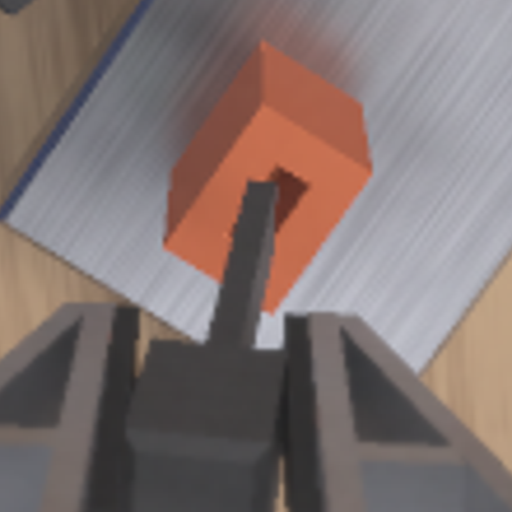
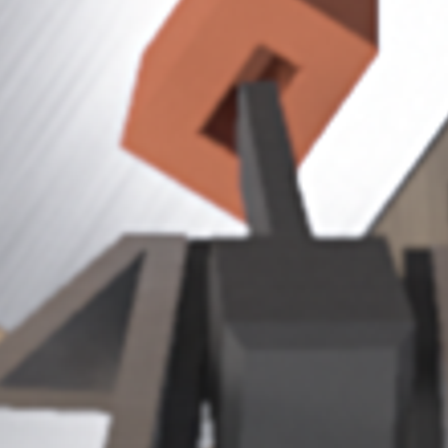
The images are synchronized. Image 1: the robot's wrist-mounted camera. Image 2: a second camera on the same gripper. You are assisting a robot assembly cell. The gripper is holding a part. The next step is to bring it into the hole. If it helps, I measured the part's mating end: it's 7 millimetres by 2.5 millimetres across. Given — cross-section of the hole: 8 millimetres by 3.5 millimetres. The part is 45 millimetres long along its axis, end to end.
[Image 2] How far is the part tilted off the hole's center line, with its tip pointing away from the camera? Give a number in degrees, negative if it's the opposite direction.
4
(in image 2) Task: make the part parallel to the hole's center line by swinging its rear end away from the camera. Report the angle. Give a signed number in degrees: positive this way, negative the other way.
4
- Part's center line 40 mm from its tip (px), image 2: [309, 383]
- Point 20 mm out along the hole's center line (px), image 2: [236, 223]
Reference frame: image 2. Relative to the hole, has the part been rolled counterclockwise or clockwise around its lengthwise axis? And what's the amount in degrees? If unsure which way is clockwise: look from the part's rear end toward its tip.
Counterclockwise, 31°
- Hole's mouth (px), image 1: [267, 211]
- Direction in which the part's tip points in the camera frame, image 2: [-0.08, -0.14, 0.99]
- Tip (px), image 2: [257, 128]
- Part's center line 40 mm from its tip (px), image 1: [201, 471]
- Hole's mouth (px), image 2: [249, 100]
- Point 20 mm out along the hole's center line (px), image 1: [270, 308]
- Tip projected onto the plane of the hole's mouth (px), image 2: [258, 111]
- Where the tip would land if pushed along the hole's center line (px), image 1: [260, 202]
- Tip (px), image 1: [260, 216]
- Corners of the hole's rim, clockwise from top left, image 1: [276, 164], [309, 185], [259, 256], [226, 236]
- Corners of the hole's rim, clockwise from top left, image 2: [260, 42], [302, 68], [239, 159], [197, 132]
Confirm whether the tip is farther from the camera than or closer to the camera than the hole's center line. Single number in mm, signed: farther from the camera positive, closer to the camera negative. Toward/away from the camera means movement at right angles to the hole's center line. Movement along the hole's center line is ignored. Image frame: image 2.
0.7
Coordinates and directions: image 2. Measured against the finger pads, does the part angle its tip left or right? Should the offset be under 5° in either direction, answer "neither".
Left
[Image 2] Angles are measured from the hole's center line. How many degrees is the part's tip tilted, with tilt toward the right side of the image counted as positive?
-6°
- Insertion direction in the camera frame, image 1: [0.03, -0.20, 0.98]
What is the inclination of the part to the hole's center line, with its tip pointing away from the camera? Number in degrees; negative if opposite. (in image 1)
-3
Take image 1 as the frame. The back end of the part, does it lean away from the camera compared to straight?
Yes
